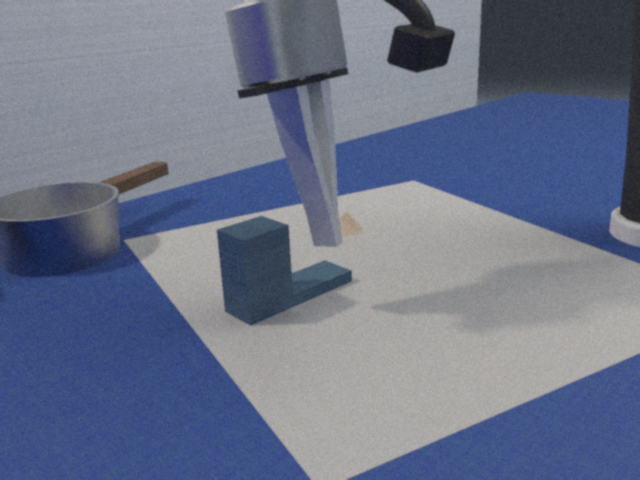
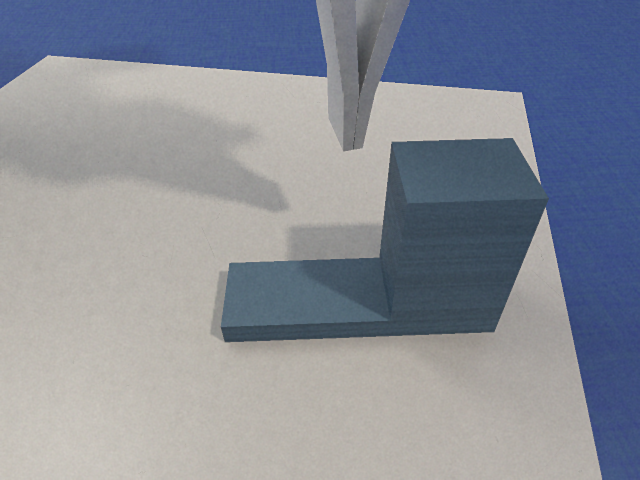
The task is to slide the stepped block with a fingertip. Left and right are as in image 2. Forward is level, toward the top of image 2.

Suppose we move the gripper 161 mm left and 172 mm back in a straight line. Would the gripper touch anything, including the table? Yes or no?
No
